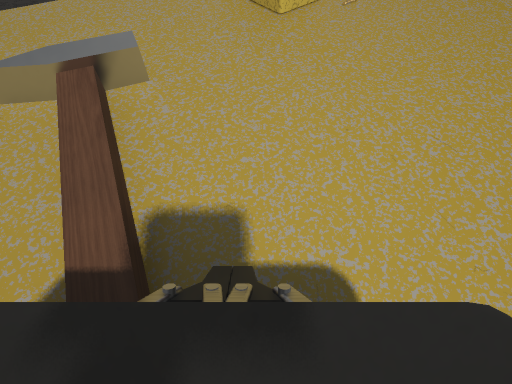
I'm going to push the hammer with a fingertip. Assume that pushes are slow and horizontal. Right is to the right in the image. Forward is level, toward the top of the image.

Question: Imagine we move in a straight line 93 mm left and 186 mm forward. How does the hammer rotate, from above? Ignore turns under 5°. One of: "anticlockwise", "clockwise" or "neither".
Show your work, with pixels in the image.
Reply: The push goes from (232, 276) to (132, 58).
In the image, it goes mostly up.
The center of mass is at (84, 76).
The push's line passes right of the center of mass.
Pushing up, right of the center of mass, turns it counterclockwise.
Answer: anticlockwise
